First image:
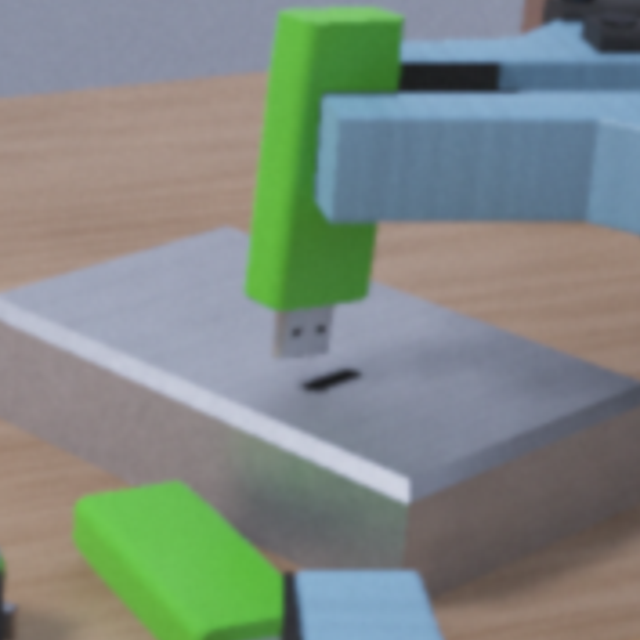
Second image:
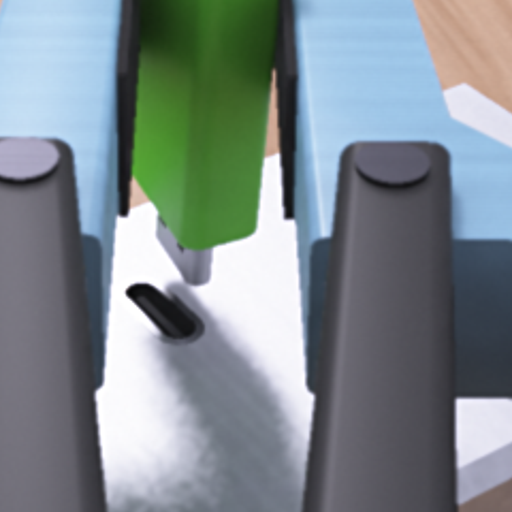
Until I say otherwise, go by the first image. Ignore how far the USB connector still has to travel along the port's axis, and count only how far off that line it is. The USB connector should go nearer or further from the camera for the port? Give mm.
Nearer, 1.0 mm.
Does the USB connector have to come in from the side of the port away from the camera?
Yes
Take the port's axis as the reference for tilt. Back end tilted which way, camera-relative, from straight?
Away from the camera.
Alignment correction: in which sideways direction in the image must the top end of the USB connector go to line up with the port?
Left
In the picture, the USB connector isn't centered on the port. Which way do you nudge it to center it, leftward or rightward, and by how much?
Rightward, 4.2 mm
